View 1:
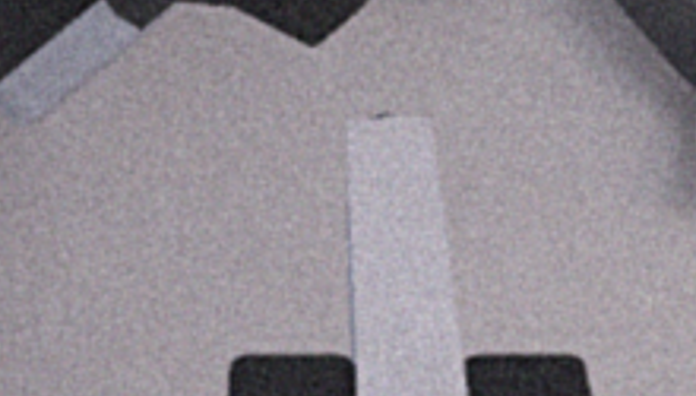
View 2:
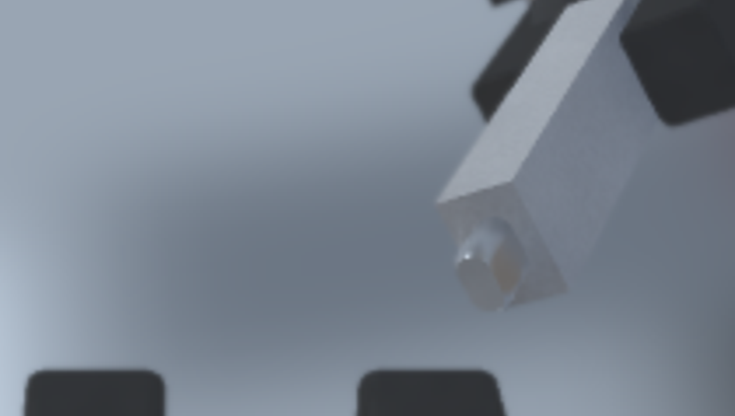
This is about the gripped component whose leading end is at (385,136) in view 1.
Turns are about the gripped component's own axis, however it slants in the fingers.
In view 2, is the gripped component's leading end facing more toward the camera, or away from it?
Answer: Toward
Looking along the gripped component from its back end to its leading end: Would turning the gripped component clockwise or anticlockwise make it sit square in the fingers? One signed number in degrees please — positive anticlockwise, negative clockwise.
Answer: -0.4
